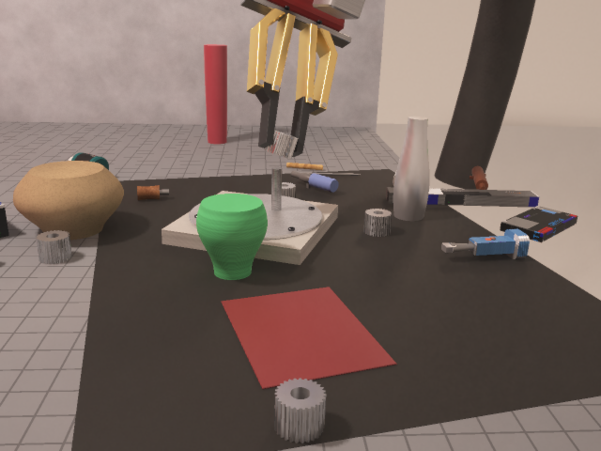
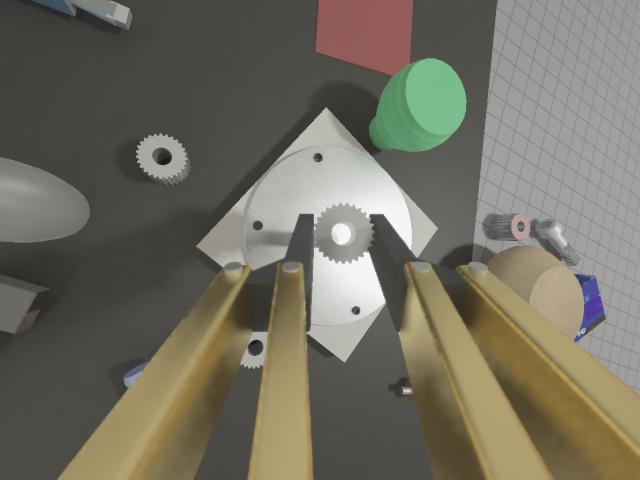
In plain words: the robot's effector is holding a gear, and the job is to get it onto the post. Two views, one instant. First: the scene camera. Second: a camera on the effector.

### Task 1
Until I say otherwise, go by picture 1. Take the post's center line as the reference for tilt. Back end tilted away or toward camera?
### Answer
away
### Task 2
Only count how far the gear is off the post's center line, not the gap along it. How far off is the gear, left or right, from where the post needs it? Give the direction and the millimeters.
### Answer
1.1 mm right
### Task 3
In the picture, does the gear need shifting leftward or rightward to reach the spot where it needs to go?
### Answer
It needs shifting leftward.
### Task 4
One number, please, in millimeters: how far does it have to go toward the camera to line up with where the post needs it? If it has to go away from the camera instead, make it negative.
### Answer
-2.3 mm
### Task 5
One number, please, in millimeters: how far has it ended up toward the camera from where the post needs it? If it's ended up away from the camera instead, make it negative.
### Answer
+2.3 mm
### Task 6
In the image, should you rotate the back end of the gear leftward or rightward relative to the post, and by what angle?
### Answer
Leftward, 17°
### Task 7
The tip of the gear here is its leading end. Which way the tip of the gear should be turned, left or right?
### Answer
It should be turned to the right.
